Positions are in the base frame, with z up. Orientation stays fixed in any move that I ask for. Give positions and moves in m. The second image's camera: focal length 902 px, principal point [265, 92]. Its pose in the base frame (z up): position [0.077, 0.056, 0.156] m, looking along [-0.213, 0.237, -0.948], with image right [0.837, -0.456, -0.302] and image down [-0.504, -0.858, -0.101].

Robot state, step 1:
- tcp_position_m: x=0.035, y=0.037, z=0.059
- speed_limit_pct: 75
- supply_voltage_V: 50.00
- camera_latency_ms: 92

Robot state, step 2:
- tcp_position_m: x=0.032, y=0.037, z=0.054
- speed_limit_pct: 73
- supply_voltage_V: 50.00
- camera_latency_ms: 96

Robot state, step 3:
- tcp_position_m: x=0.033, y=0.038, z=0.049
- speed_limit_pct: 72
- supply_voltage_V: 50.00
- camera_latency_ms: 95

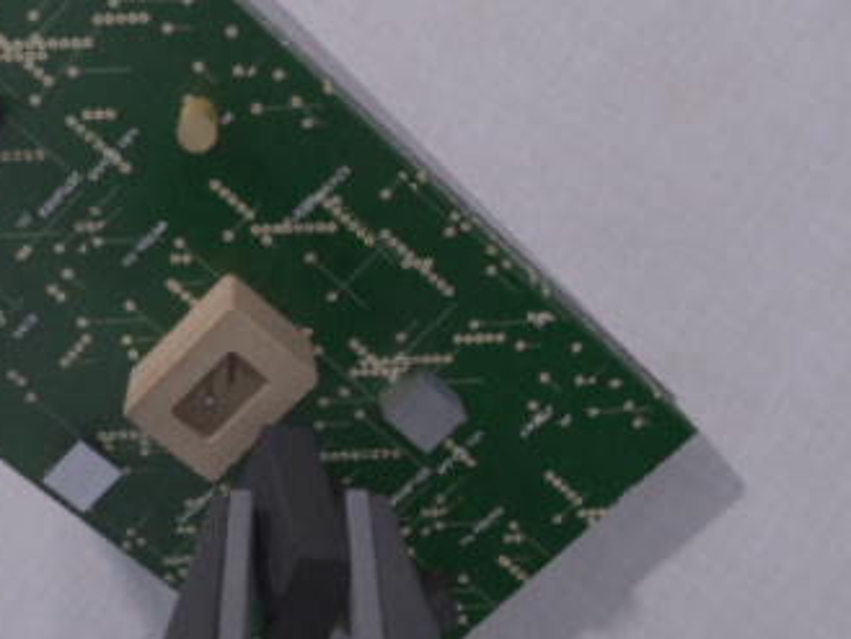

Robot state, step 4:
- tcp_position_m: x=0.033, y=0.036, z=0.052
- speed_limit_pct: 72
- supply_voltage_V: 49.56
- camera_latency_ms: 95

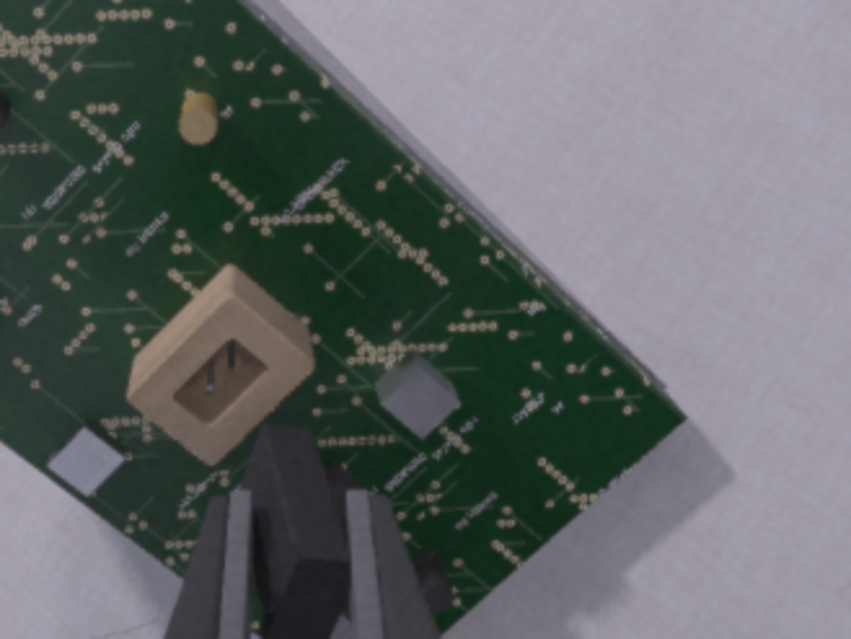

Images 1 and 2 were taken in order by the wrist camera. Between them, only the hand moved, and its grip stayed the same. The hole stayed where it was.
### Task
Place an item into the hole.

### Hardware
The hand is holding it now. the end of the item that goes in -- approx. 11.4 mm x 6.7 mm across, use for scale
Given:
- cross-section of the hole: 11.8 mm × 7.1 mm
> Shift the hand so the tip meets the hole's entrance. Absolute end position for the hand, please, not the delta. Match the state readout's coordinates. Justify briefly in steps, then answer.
Now at x=0.033, y=0.036, z=0.052
Move by x=-0.002, y=0.011, z=0.000
x: 0.033 - 0.002 = 0.031
y: 0.036 + 0.011 = 0.047
z: 0.052 + 0.000 = 0.052
Answer: x=0.031, y=0.047, z=0.052
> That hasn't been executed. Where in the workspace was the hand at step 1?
x=0.035, y=0.037, z=0.059
